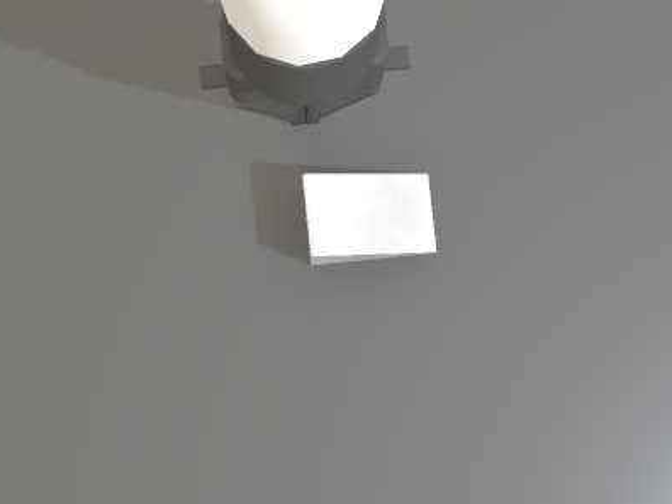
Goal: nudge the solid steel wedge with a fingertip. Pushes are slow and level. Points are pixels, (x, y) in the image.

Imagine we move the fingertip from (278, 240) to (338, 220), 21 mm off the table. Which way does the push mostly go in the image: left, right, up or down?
right

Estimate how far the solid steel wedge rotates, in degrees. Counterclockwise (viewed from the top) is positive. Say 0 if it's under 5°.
0
